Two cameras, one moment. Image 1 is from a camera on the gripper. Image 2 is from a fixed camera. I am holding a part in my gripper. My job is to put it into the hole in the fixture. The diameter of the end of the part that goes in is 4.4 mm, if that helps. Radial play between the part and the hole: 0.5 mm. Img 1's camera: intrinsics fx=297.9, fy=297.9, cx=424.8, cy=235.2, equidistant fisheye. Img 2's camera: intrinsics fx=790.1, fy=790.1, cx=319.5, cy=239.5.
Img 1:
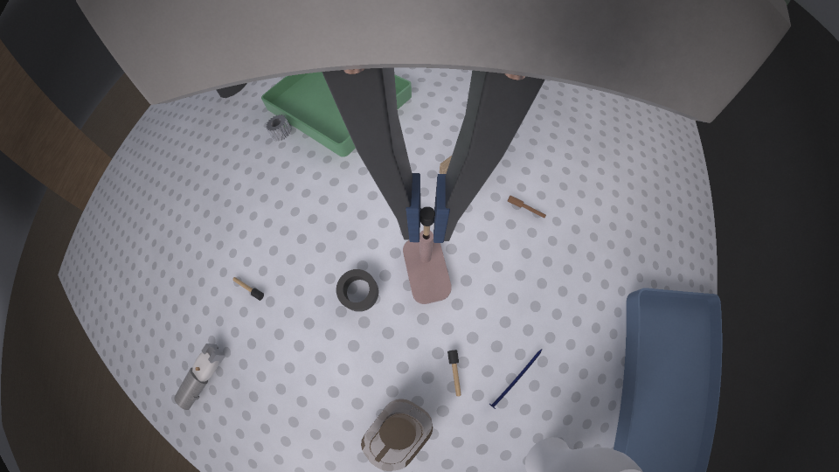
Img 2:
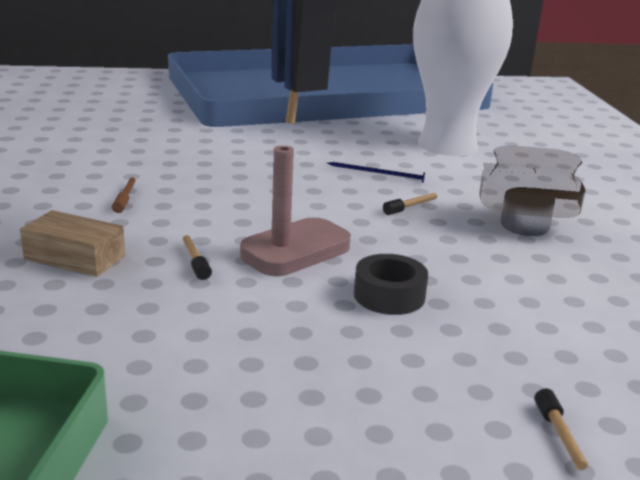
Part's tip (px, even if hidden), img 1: (426, 232)
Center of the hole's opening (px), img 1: (426, 235)
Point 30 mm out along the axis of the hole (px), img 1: (427, 218)
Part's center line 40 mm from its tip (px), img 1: (427, 213)
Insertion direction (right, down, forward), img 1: [-0.01, 0.36, 0.93]
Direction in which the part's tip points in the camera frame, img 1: [-0.01, 0.25, 0.97]
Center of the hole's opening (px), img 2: (283, 148)
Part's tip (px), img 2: (290, 122)
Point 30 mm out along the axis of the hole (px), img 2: (285, 90)
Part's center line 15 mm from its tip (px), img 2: (294, 93)
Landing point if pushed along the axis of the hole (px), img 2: (289, 148)
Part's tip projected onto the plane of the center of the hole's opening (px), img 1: (426, 239)
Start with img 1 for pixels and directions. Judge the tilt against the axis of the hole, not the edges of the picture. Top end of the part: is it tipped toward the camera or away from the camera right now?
toward
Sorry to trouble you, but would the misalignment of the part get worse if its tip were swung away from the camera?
Yes
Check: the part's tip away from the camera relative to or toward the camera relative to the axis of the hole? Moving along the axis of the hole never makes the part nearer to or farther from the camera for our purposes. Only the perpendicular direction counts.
Toward
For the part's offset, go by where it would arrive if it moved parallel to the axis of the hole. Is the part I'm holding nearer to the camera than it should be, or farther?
It's nearer than it should be.
